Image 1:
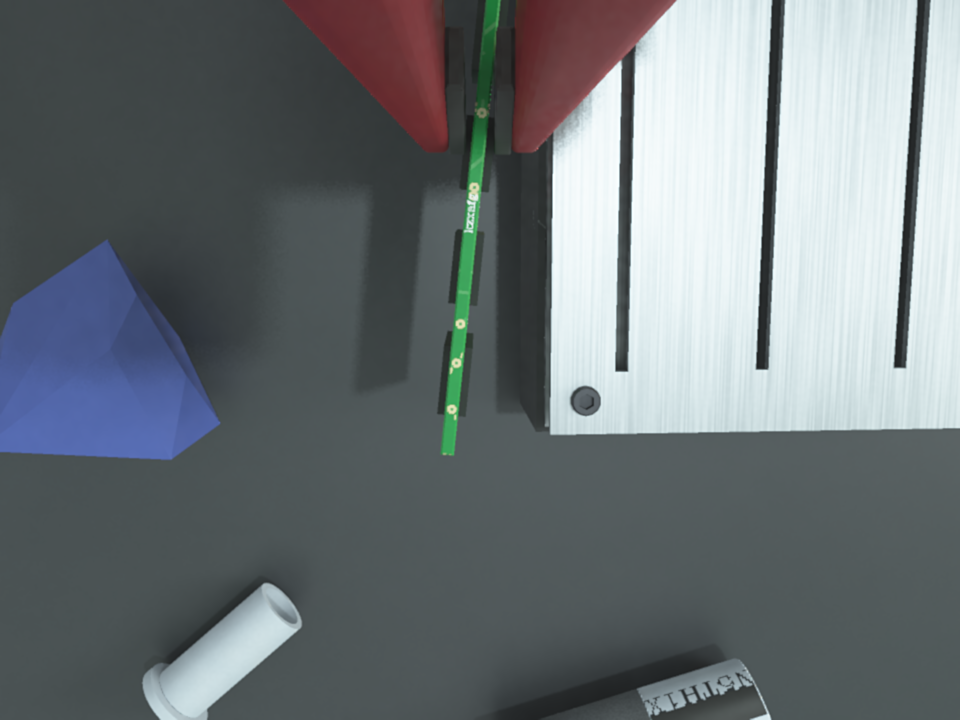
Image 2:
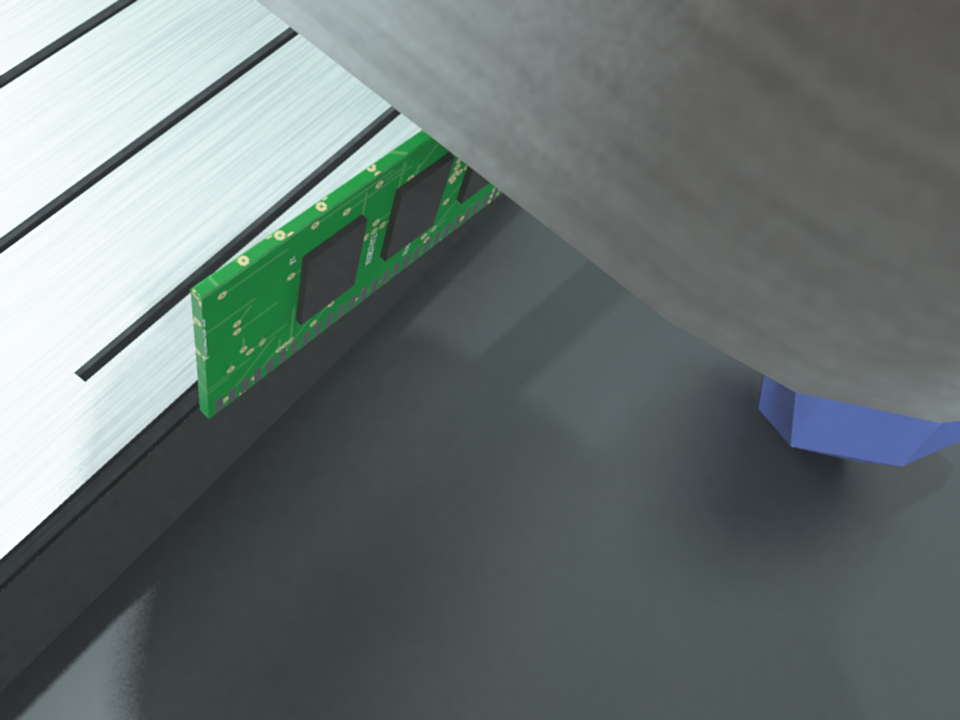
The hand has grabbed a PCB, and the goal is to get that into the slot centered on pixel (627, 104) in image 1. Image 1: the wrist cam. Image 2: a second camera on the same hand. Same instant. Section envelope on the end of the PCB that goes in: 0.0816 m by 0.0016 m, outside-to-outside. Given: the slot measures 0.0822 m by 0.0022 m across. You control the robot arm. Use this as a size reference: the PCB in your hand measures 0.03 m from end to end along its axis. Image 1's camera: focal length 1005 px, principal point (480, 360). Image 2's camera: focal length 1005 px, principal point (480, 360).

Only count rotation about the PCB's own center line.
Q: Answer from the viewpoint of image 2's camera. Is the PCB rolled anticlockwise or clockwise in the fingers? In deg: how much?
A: Clockwise, 6 degrees
